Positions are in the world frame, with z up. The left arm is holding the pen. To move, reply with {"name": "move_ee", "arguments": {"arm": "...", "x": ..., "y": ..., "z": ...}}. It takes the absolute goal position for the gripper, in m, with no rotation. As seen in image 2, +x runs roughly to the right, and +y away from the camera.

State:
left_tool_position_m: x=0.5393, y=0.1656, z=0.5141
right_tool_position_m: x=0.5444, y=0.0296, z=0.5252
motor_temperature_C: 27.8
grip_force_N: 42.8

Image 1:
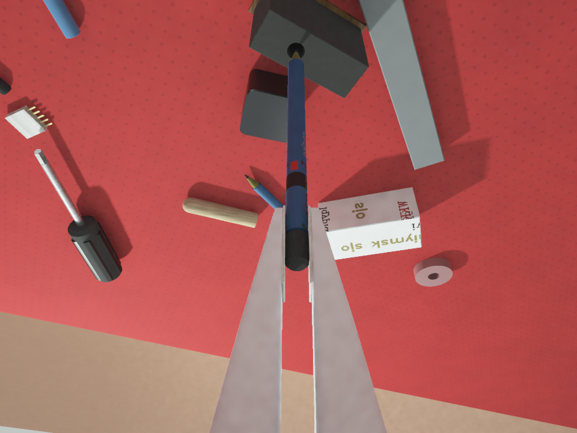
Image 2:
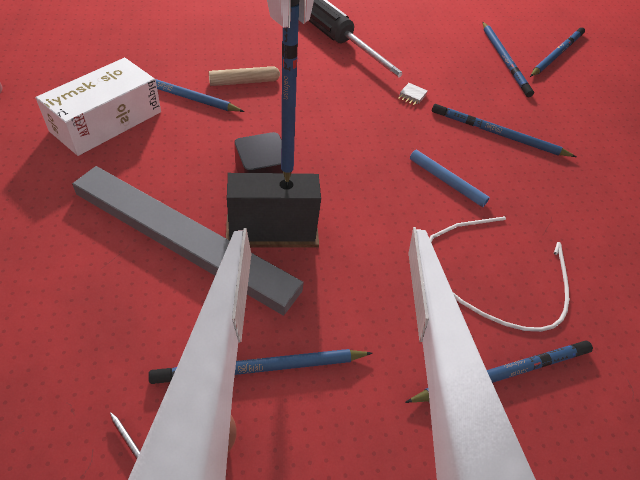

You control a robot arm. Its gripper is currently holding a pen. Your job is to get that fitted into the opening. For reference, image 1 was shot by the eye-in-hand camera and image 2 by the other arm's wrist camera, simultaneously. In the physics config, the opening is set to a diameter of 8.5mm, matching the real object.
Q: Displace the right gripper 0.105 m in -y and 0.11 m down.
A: {"name": "move_ee", "arguments": {"arm": "right", "x": 0.5444, "y": -0.0754, "z": 0.4152}}

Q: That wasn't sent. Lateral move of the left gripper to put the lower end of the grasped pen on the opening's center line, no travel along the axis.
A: {"name": "move_ee", "arguments": {"arm": "left", "x": 0.5390, "y": 0.1661, "z": 0.5141}}
